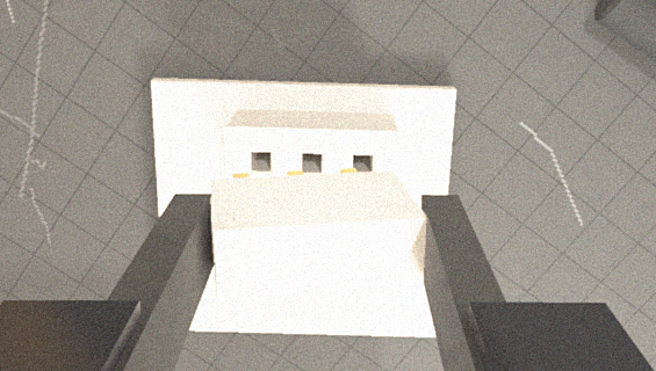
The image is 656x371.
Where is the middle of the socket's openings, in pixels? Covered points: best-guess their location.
(311,163)
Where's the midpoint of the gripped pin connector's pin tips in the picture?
(294,178)
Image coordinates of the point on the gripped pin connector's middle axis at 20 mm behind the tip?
(305,209)
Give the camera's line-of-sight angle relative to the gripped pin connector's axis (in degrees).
19
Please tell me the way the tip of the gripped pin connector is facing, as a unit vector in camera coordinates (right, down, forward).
[-0.16, -0.38, 0.91]
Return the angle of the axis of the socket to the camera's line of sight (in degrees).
16
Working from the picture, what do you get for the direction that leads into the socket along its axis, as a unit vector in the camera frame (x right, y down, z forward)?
[0.00, -0.36, 0.93]
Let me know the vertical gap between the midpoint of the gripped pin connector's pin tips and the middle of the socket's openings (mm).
9
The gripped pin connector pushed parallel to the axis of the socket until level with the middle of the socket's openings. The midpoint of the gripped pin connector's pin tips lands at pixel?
(296,167)
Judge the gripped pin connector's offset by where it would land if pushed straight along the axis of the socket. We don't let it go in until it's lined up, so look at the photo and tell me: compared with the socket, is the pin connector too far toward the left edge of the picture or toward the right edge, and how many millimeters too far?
Toward the left edge, 3 mm
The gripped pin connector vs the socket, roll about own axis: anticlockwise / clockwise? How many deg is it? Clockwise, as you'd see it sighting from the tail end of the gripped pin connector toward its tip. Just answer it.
1° anticlockwise
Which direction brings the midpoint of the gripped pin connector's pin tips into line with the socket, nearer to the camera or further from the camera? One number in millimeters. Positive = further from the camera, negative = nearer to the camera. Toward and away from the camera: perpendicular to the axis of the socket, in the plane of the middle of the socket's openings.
-1
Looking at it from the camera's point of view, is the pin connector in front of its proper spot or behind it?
behind
